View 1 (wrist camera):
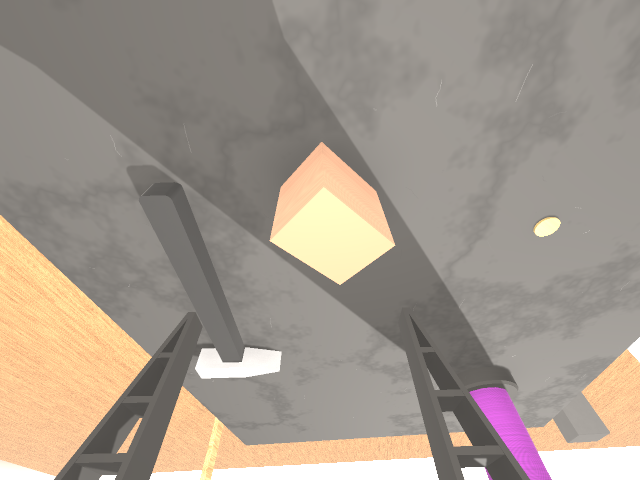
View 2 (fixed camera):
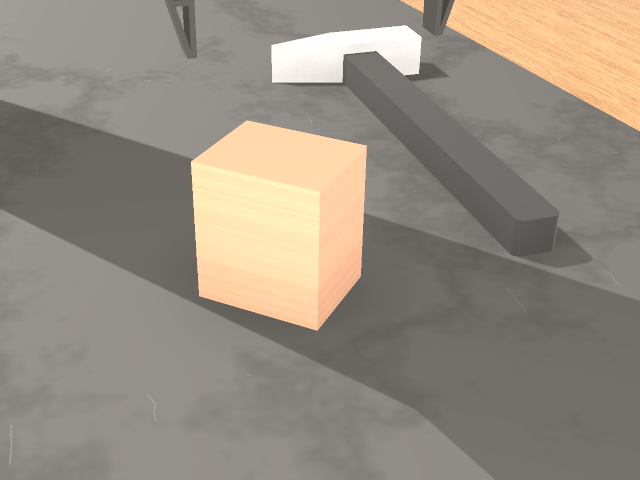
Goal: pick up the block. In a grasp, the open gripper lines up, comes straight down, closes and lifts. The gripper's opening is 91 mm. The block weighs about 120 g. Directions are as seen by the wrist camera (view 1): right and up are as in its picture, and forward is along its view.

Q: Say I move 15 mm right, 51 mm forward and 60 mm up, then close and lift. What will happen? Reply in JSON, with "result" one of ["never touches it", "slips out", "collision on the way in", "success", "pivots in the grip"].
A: {"result": "success"}

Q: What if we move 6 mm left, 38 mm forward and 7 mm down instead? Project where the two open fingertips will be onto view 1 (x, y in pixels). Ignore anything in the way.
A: [217, 312] and [370, 309]

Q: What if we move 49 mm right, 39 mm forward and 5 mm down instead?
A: [309, 308] and [462, 305]

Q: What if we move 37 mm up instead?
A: [199, 238] and [400, 234]
